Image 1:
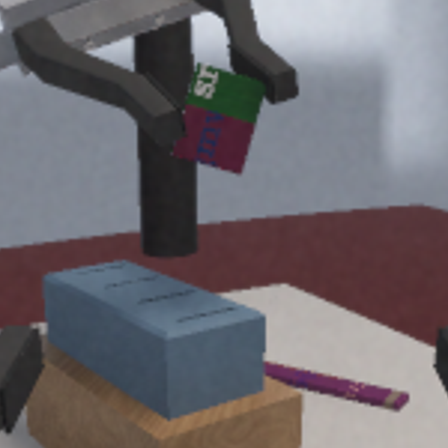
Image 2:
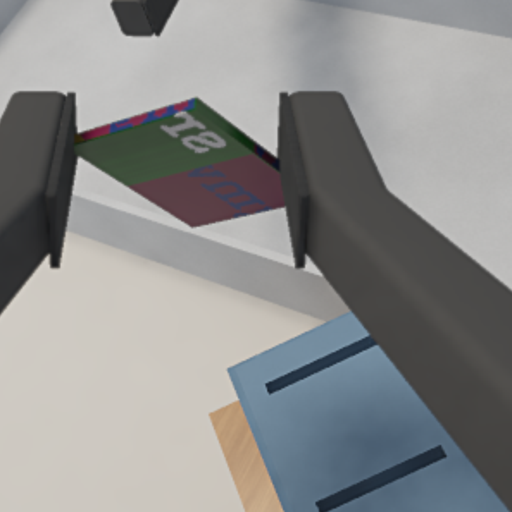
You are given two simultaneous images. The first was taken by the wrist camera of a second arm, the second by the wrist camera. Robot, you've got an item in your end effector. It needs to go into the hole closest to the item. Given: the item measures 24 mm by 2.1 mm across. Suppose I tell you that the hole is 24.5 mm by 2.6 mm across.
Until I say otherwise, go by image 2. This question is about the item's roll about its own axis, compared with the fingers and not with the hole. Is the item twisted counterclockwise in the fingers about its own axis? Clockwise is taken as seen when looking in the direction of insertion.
No
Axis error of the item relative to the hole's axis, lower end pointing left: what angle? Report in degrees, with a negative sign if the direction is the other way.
-20
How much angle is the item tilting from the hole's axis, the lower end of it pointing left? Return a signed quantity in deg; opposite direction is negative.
-20
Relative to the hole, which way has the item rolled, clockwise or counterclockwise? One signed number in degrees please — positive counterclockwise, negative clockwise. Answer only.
-28
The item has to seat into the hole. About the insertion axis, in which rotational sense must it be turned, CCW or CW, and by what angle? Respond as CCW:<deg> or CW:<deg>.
CCW:28
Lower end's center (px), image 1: (206,164)
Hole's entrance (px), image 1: (207,314)
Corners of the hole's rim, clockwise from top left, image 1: (175,319), (233,306), (238,308), (179,321)
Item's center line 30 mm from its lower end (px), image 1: (230,78)
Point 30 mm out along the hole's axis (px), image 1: (207,227)
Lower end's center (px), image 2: (253,209)
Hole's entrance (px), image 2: (324,362)
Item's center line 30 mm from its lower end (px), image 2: (136,128)
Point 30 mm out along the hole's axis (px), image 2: (285,278)
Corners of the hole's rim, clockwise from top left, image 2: (264,384), (380,330), (385,340), (269,394)
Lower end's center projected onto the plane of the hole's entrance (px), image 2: (326,362)
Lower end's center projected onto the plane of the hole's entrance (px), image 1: (206,314)
